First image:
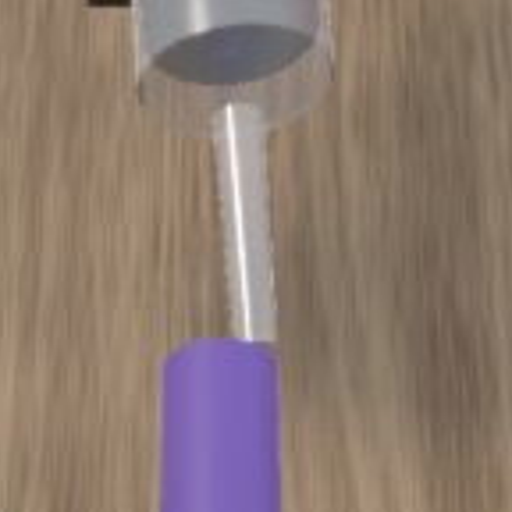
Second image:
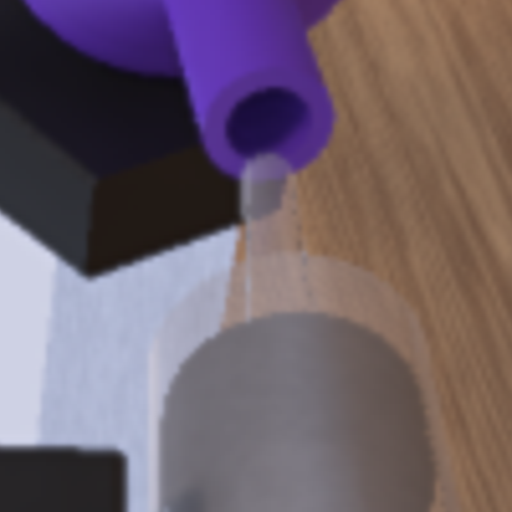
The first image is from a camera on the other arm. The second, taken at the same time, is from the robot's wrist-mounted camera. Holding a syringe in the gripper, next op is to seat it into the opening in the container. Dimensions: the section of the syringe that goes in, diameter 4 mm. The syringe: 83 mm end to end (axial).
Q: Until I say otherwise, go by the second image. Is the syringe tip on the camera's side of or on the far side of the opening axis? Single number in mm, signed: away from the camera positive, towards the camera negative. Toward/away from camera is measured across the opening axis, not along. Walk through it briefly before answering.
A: The second image: tip at (268, 176), opening at (268, 125)
The first image: tip at (255, 349), opening at (219, 368)
Let g be the gap along the axis, d the offset away from the second image's camera, and s the offset to the right in the second image
s ≈ -1.0 mm
In the second image it looks 3.1 mm out along the axis: 0.56 g + 0.83 d + 0.01 s = 3.1
In the first image it looks 1.4 mm out along the axis: 0.86 g - 0.24 d - 0.44 s = 1.4
Solving: g = 1.8 mm, d = 2.5 mm
Answer: 2.5
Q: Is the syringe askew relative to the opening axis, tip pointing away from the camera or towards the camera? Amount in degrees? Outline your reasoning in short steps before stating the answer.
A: Tip at (268, 176)
30 mm back along its center line: (295, 453)
If it were straight, that would be at (365, 488)
The difference has a component of 50.2 px towards the camera
At about 13.63 px/mm, that's 50.2 / 13.63 = 3.7 mm
Its tail end leans asin(3.7 / 30) = 7° that way, so its tip points away from the camera
Answer: 7 degrees away
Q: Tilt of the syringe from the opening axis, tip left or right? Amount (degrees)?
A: 6 degrees right
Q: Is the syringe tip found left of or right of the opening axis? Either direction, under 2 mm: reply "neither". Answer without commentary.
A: neither
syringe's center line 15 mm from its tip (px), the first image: (241, 170)
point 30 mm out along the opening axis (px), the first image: (217, 53)
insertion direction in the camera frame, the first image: [-0.04, 0.92, -0.39]
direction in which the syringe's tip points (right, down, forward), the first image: [0.04, 0.97, -0.26]
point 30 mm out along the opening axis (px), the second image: (367, 428)
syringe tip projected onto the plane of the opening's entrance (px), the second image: (263, 161)
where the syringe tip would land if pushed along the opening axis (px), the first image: (256, 370)
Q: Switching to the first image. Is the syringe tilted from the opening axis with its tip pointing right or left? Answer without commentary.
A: right
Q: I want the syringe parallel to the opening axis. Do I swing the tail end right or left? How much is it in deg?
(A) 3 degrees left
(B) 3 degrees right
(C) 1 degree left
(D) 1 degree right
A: B
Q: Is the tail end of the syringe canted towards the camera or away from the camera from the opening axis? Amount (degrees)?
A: 8 degrees towards
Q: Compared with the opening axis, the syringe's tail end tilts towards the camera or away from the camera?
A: towards
